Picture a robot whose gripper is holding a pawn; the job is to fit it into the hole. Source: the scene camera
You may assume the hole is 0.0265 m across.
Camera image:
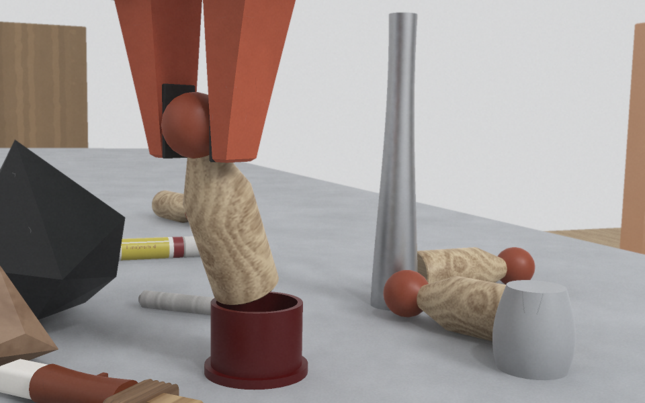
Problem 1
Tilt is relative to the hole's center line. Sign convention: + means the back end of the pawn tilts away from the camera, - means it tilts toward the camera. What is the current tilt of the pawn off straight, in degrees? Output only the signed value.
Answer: -17

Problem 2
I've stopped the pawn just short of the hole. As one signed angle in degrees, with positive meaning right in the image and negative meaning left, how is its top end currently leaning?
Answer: -16°

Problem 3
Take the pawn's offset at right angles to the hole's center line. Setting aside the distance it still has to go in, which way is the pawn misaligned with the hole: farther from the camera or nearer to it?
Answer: Farther

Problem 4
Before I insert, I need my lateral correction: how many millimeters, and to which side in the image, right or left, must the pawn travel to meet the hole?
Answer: 3 mm, right

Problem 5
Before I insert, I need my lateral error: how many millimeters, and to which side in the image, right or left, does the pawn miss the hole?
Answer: 3 mm, left
